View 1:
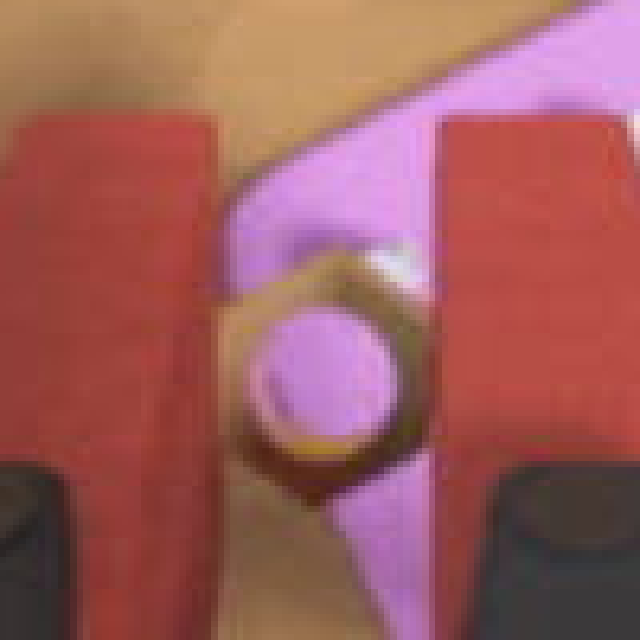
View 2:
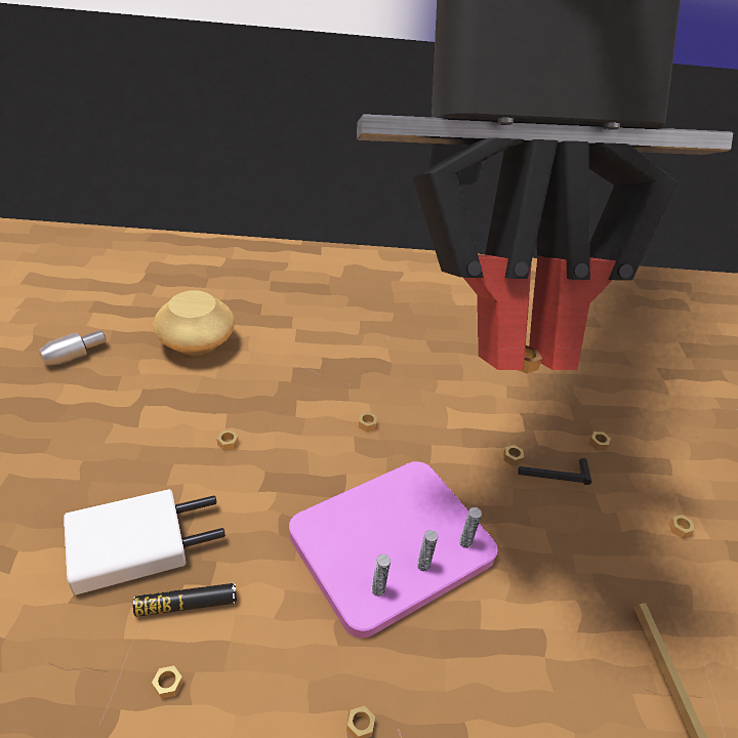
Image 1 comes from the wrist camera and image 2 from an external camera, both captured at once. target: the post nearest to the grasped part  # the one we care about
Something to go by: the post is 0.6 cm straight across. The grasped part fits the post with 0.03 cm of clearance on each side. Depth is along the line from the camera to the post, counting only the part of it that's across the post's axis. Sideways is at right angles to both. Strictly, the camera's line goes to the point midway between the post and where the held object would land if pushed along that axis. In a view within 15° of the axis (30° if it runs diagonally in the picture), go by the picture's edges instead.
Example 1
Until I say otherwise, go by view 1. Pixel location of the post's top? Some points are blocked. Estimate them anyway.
(382, 285)

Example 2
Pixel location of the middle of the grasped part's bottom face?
(334, 364)

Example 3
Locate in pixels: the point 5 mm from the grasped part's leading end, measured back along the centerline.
(322, 383)

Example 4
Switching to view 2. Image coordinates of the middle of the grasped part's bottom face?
(522, 364)

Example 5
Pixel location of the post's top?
(475, 512)

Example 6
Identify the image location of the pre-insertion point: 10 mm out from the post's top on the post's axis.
(479, 498)

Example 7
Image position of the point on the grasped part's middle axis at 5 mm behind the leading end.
(526, 353)

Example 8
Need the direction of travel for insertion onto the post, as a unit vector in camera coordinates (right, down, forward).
[-0.08, 0.75, 0.66]

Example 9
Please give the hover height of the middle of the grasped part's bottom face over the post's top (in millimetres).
86.3 mm

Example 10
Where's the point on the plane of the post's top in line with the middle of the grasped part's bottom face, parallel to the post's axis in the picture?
(475, 512)

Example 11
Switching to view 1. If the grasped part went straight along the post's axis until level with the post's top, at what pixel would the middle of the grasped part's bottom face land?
(382, 287)

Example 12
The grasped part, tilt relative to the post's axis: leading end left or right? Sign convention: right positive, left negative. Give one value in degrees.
4

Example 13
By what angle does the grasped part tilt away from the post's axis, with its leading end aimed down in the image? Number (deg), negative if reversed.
-6
